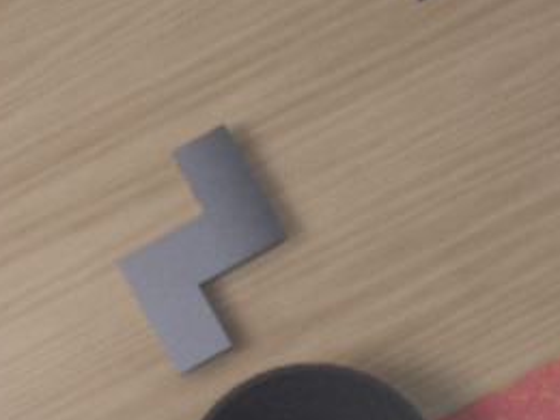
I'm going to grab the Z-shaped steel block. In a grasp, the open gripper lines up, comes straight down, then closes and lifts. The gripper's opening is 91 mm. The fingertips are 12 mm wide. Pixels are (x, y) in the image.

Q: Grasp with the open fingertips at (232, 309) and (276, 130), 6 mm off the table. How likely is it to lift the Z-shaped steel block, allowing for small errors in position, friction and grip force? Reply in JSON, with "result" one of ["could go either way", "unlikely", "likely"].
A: {"result": "unlikely"}
